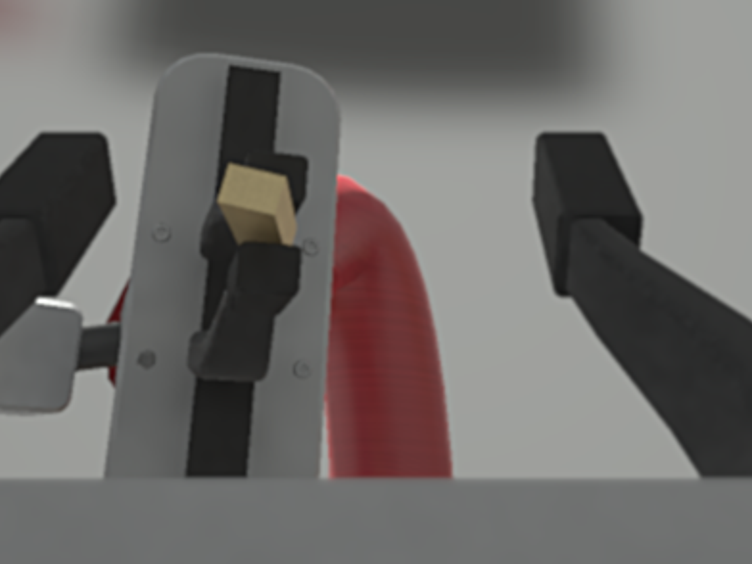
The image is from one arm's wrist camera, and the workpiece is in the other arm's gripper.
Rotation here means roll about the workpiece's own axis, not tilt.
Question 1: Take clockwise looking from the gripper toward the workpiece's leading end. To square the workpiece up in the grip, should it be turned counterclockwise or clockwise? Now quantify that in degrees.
clockwise, 11.1°
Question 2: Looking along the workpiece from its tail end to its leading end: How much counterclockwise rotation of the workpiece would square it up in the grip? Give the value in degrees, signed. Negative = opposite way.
-11.1
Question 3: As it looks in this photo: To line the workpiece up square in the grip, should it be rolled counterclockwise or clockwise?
counterclockwise
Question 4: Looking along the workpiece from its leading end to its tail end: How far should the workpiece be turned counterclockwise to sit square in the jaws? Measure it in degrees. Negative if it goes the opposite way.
11.1
